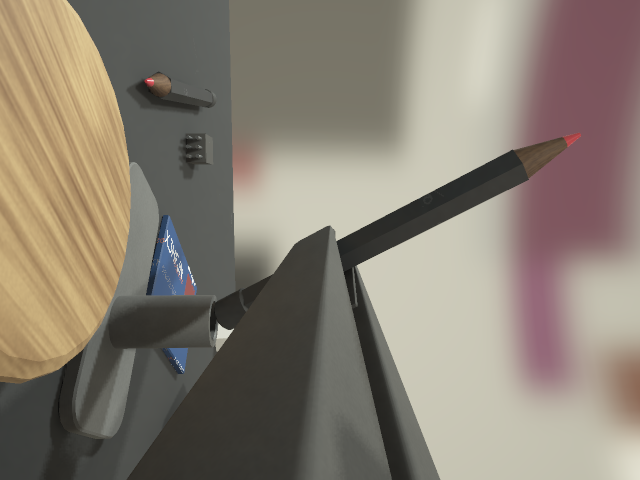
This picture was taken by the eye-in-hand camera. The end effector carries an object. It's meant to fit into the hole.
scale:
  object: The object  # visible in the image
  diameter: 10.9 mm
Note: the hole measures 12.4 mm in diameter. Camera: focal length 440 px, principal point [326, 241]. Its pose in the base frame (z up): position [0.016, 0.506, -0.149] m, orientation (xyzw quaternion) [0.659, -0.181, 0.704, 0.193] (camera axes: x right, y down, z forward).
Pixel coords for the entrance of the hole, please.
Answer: [213, 320]
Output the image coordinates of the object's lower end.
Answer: [222, 316]
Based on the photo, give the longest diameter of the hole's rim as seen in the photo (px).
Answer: 37 px
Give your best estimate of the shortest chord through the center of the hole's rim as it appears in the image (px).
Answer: 7 px
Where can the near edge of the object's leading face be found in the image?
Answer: [215, 318]
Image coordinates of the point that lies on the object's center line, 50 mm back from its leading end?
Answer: [350, 251]
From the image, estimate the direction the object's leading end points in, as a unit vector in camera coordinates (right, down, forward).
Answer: [-0.86, 0.45, 0.24]
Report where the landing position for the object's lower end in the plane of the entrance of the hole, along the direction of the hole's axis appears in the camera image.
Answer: [214, 316]
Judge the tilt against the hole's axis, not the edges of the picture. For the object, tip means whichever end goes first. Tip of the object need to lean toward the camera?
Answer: Yes
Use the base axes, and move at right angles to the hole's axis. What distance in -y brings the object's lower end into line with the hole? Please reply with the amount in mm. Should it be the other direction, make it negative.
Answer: 0
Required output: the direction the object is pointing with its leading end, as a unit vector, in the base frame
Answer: [0.03, -0.54, -0.84]
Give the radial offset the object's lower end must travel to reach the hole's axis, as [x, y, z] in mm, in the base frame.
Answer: [-2.2, -0.1, 0.0]
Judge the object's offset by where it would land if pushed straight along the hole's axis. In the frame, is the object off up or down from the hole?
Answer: up
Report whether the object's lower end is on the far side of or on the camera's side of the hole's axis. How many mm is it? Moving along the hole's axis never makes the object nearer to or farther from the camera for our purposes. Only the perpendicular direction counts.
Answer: far side, 2 mm
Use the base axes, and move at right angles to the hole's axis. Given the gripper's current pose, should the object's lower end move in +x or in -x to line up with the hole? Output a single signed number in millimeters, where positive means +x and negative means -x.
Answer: -2
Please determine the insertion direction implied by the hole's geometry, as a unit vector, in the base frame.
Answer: [0.00, 0.00, -1.00]
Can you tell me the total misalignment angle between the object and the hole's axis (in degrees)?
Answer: 32.6°
